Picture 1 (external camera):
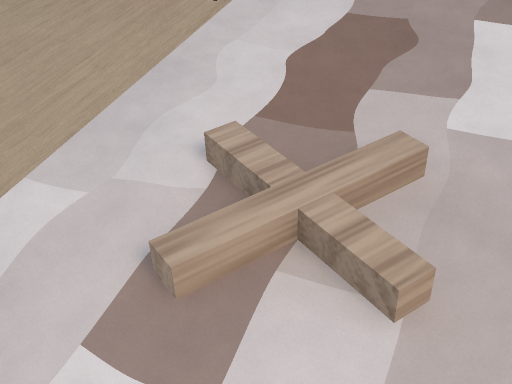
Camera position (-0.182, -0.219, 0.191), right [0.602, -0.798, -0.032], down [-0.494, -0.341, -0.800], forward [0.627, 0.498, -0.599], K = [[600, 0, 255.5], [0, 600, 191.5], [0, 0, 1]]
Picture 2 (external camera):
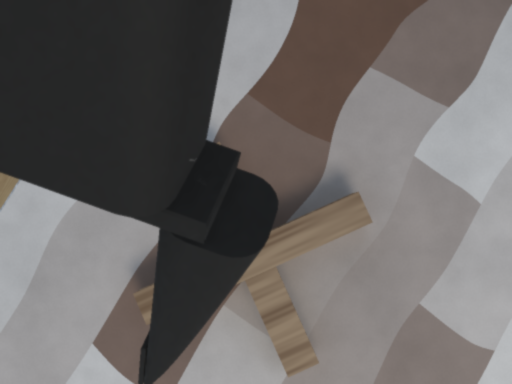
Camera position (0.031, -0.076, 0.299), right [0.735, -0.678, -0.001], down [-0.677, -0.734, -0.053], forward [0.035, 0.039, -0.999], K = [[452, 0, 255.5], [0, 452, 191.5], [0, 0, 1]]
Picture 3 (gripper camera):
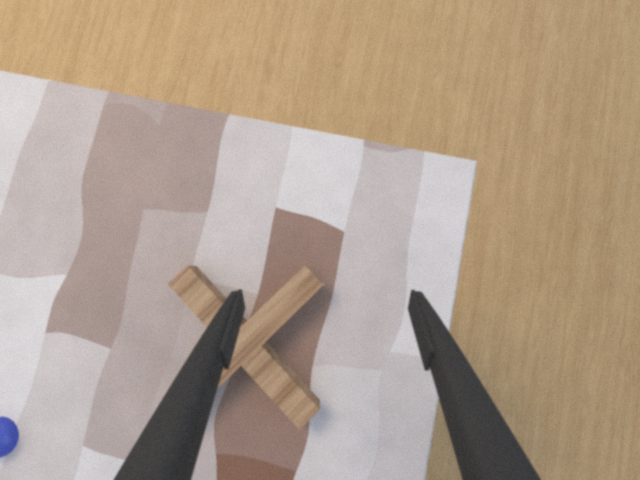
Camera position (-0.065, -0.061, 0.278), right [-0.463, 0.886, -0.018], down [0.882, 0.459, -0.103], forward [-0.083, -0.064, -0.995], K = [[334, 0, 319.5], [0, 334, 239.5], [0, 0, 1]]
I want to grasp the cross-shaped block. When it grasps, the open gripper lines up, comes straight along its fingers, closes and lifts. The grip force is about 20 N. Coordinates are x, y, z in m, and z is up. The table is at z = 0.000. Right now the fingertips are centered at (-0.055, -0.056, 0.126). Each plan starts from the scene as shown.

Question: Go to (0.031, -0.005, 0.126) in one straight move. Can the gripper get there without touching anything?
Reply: Yes

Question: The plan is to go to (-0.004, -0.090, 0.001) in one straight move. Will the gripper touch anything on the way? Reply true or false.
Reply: true

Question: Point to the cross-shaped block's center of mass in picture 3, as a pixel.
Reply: (244, 342)

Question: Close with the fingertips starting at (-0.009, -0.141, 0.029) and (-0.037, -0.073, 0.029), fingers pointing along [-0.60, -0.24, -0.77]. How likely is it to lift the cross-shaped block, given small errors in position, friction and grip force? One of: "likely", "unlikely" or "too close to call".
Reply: unlikely

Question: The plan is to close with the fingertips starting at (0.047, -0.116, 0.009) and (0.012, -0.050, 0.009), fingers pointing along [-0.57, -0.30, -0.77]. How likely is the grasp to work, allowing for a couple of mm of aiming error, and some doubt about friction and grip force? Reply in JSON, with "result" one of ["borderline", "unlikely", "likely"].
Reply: {"result": "unlikely"}

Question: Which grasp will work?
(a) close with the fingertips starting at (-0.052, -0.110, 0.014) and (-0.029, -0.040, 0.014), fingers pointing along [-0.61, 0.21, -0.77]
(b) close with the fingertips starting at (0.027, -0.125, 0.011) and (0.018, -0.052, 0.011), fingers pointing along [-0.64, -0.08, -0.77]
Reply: (a)
